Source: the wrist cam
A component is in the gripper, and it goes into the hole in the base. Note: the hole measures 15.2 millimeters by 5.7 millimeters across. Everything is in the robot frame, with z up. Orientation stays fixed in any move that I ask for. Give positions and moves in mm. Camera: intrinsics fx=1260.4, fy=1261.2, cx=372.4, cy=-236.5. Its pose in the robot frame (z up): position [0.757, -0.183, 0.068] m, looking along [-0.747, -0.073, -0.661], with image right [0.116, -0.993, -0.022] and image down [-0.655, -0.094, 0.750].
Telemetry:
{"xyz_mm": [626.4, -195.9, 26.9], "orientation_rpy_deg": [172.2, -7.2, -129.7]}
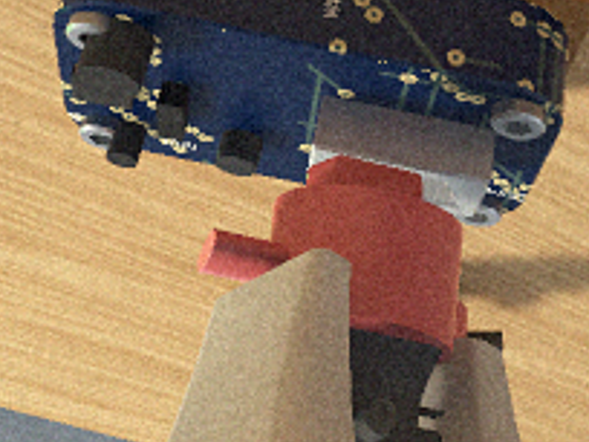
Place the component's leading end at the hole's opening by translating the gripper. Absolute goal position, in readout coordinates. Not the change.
[618.5, -199.3, 24.8]
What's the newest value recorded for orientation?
[172.2, -7.2, -129.7]
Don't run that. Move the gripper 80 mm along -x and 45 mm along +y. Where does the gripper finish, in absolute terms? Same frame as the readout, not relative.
[546.4, -150.9, 26.9]
